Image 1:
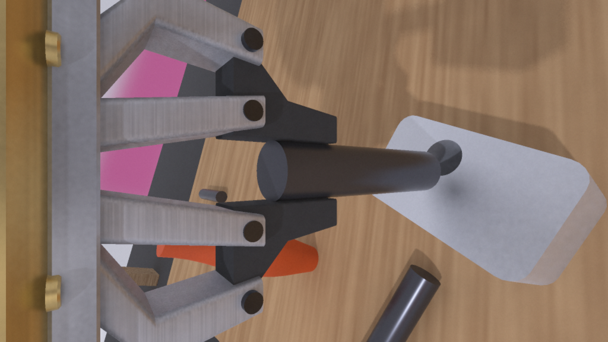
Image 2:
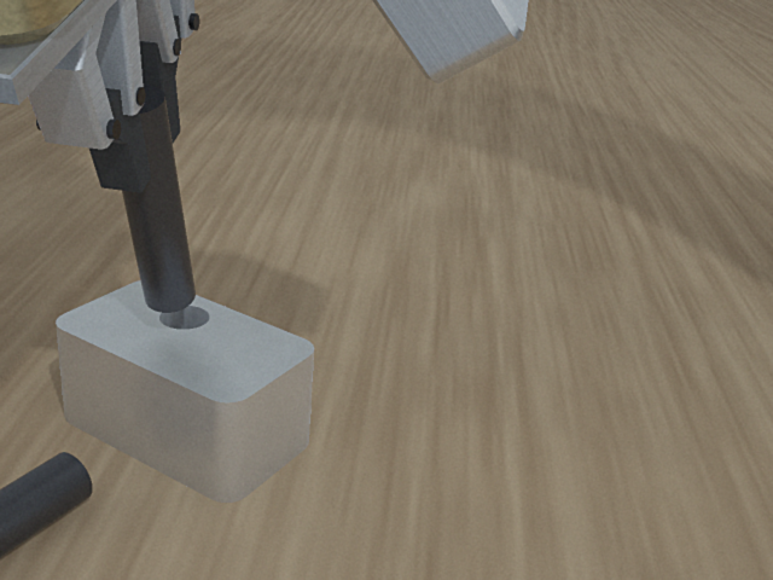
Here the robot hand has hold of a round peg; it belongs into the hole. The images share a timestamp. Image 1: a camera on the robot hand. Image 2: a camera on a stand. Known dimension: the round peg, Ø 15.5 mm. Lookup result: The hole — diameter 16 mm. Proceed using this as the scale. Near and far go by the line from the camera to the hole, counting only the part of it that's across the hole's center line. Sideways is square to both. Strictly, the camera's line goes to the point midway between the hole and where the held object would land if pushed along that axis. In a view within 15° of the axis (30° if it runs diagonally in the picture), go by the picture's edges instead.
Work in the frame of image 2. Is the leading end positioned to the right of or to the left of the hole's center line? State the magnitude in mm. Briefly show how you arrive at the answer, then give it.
Leading end at [170, 295], hole at [184, 317]
Gap along the axis ≈ 12.3 mm
Pushed straight in, it lands at [171, 330]
Its miss has a component of 13.7 px to the left
Scale that way ≈ 3.23 px/mm
Offset = 13.7 / 3.23 = 4.2 mm
Final answer: left, 4.2 mm
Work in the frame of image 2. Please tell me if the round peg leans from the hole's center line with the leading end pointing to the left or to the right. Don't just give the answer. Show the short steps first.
Leading end at [170, 295]
30 mm back along its center line: [156, 217]
If it were straight, that would be at [167, 204]
The difference has a component of 11.8 px to the left
At about 3.58 px/mm, that's 11.8 / 3.58 = 3.3 mm
Its rear end leans asin(3.3 / 30) = 6° that way, so its leading end points to the right
Final answer: right
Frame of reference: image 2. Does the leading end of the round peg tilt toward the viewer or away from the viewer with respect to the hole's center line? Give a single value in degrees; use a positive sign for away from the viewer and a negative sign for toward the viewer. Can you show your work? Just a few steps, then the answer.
If it were straight, the round peg would be seen about 62° from end-on
It's seen about 48° from end-on
Its rear end leans 62 - 48 = 14° toward the viewer, so its leading end points away from the viewer
Final answer: 14
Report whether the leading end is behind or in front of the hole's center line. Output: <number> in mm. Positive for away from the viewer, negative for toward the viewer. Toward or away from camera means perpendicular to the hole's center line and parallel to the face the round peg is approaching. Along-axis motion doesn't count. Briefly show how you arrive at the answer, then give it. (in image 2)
Image 2: leading end at [170, 295], hole at [184, 317]
Image 1: leading end at [421, 171], hole at [442, 157]
Let g be the gap along the axis, d the offset away from image 2's camera, and s the offset to the right in image 2
s ≈ -4.2 mm
In image 2 it looks 6.7 mm out along the axis: 0.88 g + 0.48 d = 6.7
In image 1 it looks 8.4 mm across the axis (down is positive): -0.6 d - 0.8 s = 8.4
Solving: g = 12.2 mm, d = -8.4 mm
Final answer: -8.4
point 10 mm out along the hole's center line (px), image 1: [430, 150]
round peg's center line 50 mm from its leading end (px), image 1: [325, 171]
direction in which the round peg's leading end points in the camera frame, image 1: [0.80, 0.00, 0.60]
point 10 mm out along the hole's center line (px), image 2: [184, 289]
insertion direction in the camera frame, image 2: [-0.09, 0.89, 0.45]
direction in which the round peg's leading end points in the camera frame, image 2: [-0.03, 0.74, 0.67]
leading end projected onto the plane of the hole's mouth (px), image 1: [437, 178]
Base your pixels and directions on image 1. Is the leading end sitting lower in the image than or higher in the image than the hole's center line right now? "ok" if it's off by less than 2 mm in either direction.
lower
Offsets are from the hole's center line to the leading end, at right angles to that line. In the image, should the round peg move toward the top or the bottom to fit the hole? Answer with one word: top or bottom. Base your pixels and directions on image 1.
top
